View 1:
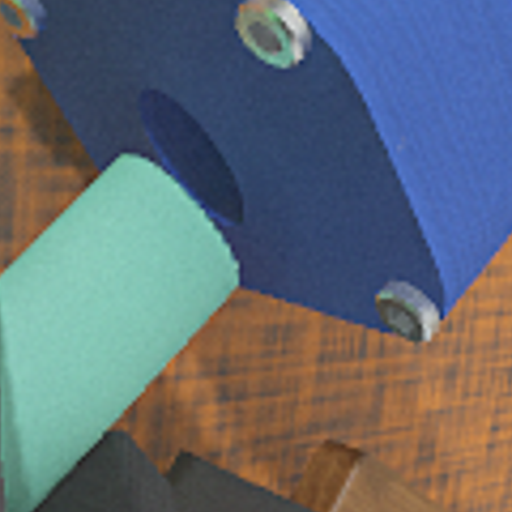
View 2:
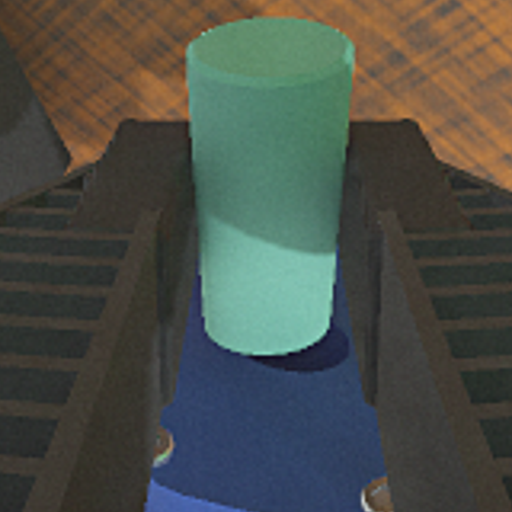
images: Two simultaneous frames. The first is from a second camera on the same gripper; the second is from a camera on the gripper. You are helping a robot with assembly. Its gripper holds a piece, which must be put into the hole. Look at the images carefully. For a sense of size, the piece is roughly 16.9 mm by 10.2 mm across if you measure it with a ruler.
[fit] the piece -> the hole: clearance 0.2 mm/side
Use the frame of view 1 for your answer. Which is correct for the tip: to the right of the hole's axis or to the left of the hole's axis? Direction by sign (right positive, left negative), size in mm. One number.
3.3

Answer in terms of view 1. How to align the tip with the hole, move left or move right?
left

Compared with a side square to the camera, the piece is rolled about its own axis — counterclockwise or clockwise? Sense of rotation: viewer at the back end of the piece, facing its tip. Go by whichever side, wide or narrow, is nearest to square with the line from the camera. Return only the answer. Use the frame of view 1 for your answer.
clockwise

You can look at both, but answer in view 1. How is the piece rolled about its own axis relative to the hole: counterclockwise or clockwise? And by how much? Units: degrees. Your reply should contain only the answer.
counterclockwise, 19°

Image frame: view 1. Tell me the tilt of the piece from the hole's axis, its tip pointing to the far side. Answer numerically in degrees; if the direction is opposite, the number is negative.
2

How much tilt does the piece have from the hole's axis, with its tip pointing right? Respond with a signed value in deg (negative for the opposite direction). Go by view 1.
0

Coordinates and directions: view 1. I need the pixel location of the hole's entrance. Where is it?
(191, 158)

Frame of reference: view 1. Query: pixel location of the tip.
(182, 218)

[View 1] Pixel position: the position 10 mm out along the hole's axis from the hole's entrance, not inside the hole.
(123, 228)

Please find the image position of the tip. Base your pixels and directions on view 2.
(267, 325)

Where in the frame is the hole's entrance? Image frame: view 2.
(289, 339)

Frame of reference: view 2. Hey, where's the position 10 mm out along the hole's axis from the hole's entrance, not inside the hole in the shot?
(291, 300)

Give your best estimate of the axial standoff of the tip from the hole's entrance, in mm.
5.0 mm

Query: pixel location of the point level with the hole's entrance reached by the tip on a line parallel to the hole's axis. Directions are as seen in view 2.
(267, 344)

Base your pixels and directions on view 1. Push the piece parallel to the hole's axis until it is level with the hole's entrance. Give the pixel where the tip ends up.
(215, 183)

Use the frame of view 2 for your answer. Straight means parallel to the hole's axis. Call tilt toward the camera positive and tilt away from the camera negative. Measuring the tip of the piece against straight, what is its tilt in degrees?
-2°

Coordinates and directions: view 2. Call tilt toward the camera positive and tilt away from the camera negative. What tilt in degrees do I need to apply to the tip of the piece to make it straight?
+2°

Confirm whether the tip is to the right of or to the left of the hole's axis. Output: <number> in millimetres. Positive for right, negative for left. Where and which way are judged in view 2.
-3.1
